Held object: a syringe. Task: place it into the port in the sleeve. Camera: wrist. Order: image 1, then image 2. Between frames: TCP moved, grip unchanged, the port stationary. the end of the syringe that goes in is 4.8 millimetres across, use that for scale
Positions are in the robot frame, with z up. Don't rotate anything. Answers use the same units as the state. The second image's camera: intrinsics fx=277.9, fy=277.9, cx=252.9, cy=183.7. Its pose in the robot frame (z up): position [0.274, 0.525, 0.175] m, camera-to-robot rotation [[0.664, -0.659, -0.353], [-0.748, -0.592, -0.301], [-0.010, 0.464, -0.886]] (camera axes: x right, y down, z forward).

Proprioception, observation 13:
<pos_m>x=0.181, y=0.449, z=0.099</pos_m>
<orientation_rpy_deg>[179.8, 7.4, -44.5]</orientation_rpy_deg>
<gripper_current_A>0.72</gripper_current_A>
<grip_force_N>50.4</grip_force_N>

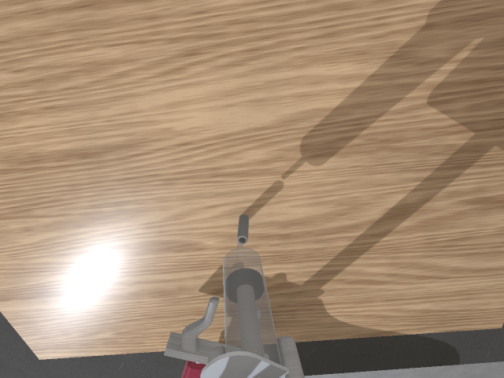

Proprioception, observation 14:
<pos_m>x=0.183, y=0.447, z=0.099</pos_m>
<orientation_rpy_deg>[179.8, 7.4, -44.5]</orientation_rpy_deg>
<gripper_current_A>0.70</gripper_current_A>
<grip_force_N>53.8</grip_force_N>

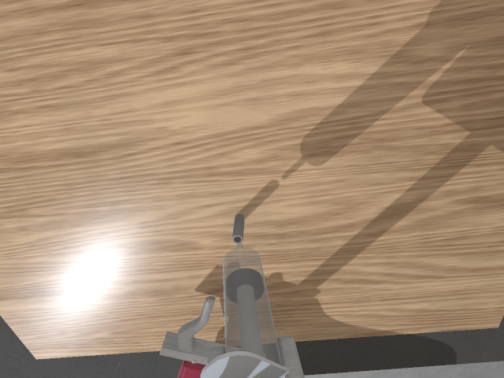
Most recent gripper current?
0.70 A
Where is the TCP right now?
x=0.183, y=0.447, z=0.099
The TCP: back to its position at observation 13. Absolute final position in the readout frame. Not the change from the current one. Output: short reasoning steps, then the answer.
Now at x=0.183, y=0.447, z=0.099
Move by x=-0.002, y=0.002, z=0.000
x: 0.183 - 0.002 = 0.181
y: 0.447 + 0.002 = 0.449
z: 0.099 + 0.000 = 0.099
Answer: x=0.181, y=0.449, z=0.099
